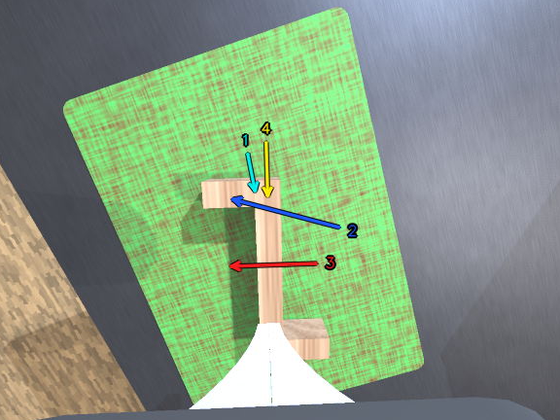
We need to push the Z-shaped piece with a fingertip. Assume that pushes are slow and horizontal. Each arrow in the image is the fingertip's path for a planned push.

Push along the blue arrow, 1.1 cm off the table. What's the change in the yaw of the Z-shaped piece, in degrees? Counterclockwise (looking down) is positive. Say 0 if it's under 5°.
24
